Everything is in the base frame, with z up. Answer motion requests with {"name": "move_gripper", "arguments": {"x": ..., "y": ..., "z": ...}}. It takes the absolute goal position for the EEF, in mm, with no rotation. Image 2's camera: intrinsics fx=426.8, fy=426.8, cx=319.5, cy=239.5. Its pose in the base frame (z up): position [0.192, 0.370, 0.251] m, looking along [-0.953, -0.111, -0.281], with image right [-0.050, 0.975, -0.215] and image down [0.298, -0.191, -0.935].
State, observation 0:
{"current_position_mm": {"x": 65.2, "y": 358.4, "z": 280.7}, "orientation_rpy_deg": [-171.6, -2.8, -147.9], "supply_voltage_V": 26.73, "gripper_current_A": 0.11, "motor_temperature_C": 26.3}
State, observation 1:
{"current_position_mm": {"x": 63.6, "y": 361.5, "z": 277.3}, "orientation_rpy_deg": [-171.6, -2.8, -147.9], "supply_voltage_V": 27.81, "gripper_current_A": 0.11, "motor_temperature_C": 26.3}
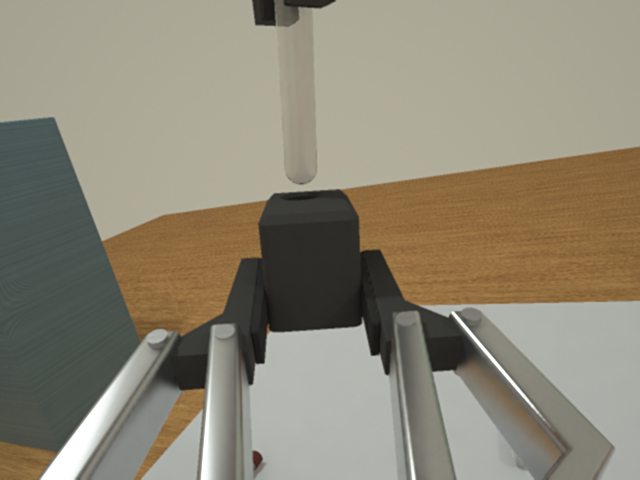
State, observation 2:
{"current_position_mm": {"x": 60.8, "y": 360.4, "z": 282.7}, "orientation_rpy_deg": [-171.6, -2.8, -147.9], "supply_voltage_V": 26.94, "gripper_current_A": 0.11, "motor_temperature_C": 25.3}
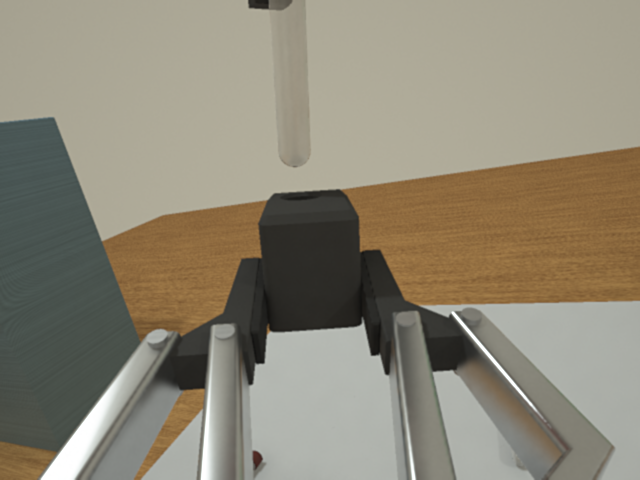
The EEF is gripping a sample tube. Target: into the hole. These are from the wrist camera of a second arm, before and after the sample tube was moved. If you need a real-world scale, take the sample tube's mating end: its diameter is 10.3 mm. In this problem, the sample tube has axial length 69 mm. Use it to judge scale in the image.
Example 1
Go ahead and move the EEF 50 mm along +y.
{"name": "move_gripper", "arguments": {"x": 60.8, "y": 410.4, "z": 282.7}}
